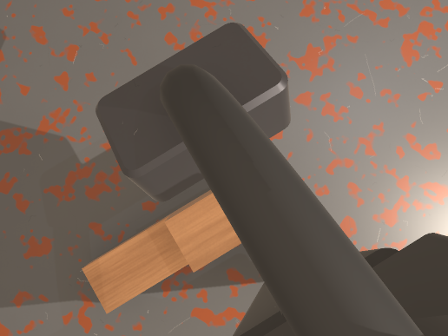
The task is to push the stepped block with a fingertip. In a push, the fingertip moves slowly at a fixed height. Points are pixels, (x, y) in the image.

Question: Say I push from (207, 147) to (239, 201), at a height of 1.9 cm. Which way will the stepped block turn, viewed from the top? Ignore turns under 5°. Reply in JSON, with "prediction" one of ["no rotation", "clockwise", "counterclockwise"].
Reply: {"prediction": "clockwise"}
